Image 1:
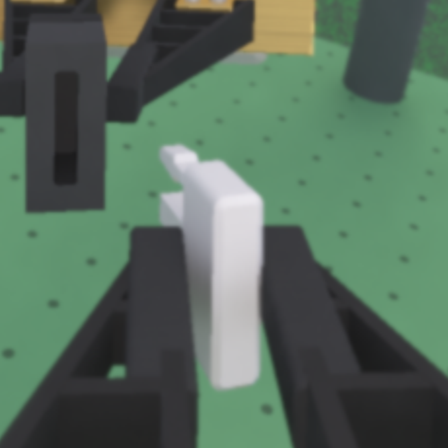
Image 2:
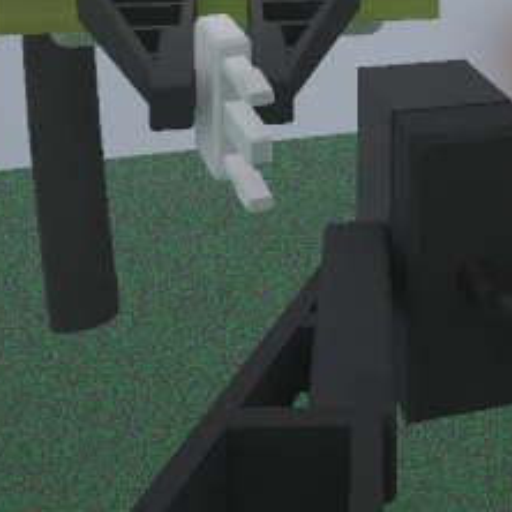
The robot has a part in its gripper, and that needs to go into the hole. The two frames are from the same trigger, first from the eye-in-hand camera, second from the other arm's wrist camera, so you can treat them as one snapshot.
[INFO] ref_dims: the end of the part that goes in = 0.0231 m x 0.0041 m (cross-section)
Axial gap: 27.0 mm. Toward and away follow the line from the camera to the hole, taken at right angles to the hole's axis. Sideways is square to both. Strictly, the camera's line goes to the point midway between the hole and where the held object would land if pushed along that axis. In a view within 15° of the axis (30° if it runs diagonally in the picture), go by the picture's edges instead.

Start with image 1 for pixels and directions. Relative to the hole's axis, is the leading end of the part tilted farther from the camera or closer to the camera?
Farther

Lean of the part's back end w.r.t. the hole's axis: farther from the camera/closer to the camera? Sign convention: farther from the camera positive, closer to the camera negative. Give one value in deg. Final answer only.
-2.4

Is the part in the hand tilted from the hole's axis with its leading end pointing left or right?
Left

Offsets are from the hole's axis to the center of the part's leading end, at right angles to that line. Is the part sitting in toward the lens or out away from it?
out
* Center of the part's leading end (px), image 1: [170, 205]
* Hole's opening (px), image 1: [66, 128]
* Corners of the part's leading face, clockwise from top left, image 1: [160, 146], [183, 144], [181, 262], [158, 265]
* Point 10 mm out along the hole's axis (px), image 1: [66, 147]
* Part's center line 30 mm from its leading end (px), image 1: [232, 285]
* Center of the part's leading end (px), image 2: [261, 151]
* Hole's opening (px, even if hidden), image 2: [410, 182]
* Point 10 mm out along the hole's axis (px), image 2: [392, 155]
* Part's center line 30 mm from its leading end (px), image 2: [215, 86]
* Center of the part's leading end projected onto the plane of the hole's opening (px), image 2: [288, 225]
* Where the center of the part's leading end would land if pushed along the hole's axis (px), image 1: [153, 145]
